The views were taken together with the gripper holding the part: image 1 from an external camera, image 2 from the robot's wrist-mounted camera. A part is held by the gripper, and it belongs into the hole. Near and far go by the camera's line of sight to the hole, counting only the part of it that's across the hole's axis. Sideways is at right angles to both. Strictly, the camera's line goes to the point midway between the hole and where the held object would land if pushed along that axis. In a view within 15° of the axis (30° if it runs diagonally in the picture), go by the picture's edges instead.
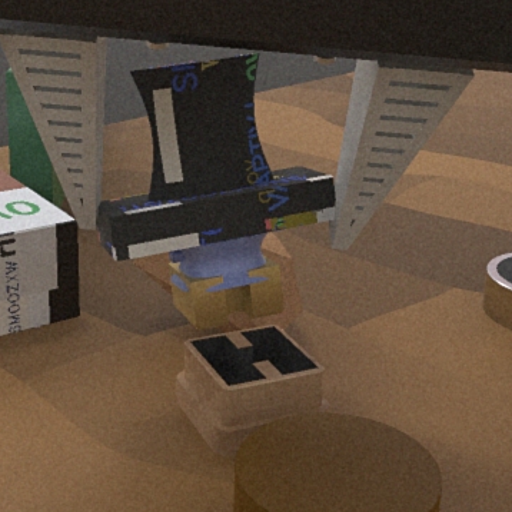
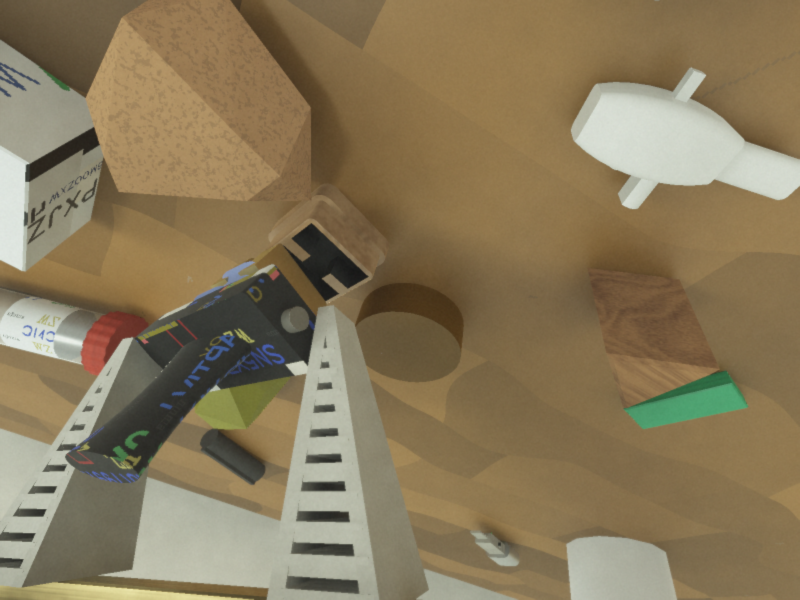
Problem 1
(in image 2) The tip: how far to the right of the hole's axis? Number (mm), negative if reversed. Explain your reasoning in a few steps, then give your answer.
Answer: Tip at (282, 283), hole at (316, 267)
Gap along the axis ≈ 10.8 mm
Pushed straight in, it lands at (294, 261)
Its miss has a component of 22.3 px to the left
Scale that way ≈ 3.08 px/mm
Offset = 22.3 / 3.08 = 7.2 mm
Answer: -7.2
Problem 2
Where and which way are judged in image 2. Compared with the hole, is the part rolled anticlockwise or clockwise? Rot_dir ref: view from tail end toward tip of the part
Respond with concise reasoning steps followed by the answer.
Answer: Across its tip, its midline runs from (259, 254) to (303, 309)
Matched to the hole, that would run from (257, 256) to (305, 308)
So it's rolled about 7° clockwise
Answer: Clockwise
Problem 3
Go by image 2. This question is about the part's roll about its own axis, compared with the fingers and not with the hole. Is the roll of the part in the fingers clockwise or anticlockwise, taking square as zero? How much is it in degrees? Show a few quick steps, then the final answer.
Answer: Across its tip, its midline runs from (259, 254) to (303, 309)
Square in the fingers, that would run from (265, 253) to (297, 310)
So it's rolled about 15° anticlockwise
Answer: Anticlockwise, 15°
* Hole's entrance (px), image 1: (252, 354)
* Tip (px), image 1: (227, 310)
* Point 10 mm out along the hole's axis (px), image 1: (254, 319)
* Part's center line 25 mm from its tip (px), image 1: (215, 217)
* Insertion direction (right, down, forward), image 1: [-0.02, 0.95, 0.32]
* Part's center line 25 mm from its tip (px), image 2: (230, 335)
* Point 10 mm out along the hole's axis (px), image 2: (306, 287)
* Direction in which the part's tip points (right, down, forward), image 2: [0.35, -0.61, 0.71]
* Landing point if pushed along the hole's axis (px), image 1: (226, 347)
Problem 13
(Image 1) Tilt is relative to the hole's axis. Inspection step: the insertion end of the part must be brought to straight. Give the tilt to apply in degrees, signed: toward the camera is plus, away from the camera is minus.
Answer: -8°
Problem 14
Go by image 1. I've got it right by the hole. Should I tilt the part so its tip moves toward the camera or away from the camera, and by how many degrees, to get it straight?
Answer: Tip away from the camera, 8°
